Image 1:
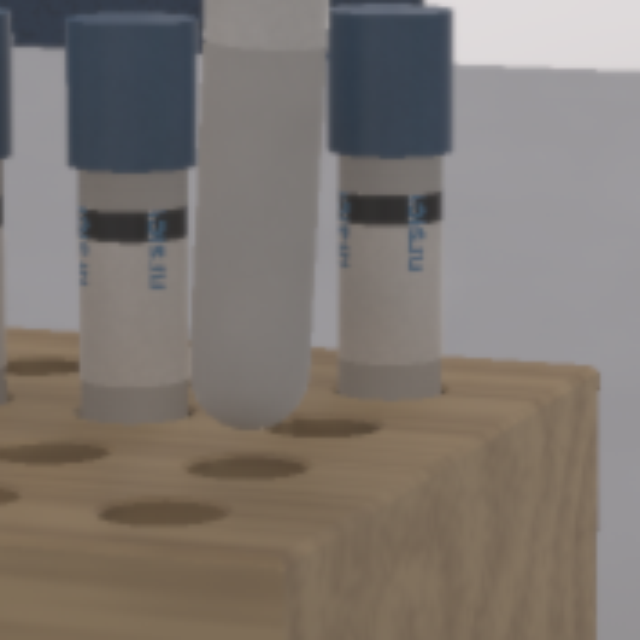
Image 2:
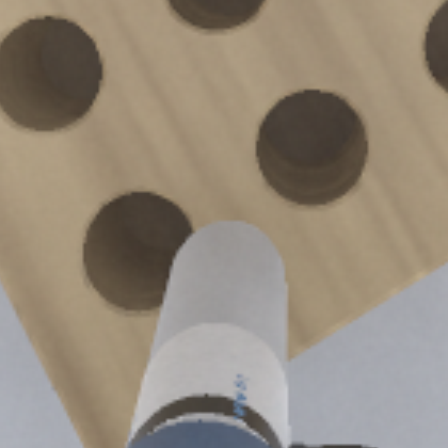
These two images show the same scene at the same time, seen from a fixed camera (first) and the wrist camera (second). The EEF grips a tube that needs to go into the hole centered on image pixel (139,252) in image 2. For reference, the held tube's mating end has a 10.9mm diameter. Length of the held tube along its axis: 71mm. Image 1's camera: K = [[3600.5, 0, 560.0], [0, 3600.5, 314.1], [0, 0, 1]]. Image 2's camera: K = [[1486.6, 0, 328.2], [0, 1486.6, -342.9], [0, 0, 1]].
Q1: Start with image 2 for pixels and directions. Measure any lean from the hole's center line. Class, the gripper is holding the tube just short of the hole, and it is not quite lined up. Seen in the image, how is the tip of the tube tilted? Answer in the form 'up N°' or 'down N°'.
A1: up 4°
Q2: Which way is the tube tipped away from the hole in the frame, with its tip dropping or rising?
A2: rising
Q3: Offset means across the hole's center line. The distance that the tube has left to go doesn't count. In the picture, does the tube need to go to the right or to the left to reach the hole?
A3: It needs to go to the left.
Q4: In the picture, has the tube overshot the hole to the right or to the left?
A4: It has overshot to the right.
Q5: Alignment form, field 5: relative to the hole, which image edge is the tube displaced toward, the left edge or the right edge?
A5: Right edge
